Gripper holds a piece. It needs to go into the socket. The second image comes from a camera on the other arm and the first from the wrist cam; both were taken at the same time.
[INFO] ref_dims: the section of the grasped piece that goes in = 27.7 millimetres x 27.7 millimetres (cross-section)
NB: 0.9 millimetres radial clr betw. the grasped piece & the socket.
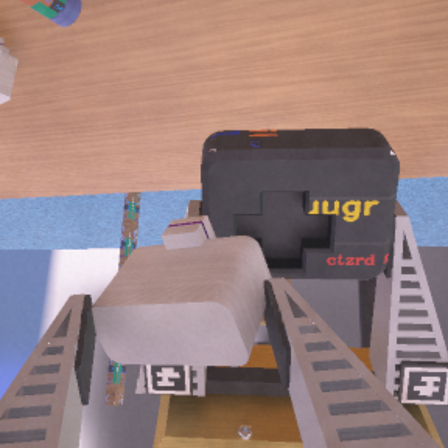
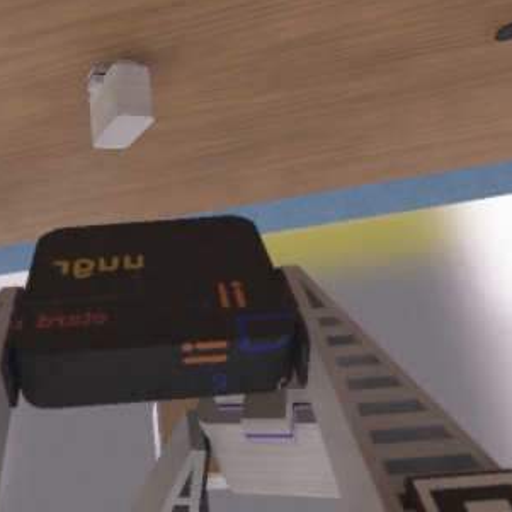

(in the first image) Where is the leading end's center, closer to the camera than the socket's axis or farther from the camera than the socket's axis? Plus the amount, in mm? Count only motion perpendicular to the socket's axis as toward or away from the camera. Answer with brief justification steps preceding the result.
Leading end at (206, 255), socket at (283, 233)
Gap along the axis ≈ 13.9 mm
Pushed straight in, it lands at (208, 227)
Its miss has a component of 8.3 px closer to the camera
Scale that way ≈ 2.61 px/mm
Offset = 8.3 / 2.61 = 3.2 mm
Answer: closer, 3.2 mm
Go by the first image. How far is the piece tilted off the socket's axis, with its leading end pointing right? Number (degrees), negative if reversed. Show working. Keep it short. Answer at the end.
Leading end at (206, 255)
30 mm back along its center line: (167, 328)
If it were straight, that would be at (202, 334)
The difference has a component of 34.6 px left
At about 4.07 px/mm, that's 34.6 / 4.07 = 8.5 mm
Its back end leans asin(8.5 / 30) = 16° that way, so its leading end points right
Answer: +16
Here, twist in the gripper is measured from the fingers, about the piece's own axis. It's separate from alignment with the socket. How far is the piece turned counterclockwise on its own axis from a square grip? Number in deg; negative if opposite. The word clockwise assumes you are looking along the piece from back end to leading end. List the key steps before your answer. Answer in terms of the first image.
Across its leading end, its midline runs from (168, 258) to (247, 251)
Square in the fingers, that would run from (165, 247) to (250, 263)
So it's rolled about 19° counterclockwise
Answer: +19
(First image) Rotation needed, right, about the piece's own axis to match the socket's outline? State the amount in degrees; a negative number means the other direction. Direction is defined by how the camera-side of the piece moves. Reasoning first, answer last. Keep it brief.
Across its leading end, its midline runs from (168, 258) to (247, 251)
Matched to the socket, that would run from (165, 247) to (250, 264)
So it's rolled about 19° left
Answer: +19
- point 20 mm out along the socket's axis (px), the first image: (290, 276)
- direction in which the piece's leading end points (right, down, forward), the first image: [0.37, -0.39, 0.84]
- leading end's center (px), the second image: (267, 372)
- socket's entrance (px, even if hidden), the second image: (171, 340)
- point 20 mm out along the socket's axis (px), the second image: (175, 405)
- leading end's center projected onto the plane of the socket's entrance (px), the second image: (267, 326)
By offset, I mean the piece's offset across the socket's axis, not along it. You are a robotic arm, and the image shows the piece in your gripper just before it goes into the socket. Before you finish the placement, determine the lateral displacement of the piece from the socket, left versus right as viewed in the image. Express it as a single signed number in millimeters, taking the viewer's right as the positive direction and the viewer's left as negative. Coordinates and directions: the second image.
+23.1 mm
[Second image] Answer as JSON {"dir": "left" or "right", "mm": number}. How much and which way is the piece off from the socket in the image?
{"dir": "right", "mm": 23.1}
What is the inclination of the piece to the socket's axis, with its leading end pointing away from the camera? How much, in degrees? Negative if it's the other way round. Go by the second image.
-3
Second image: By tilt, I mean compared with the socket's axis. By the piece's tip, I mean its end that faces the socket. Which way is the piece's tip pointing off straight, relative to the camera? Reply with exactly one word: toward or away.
toward
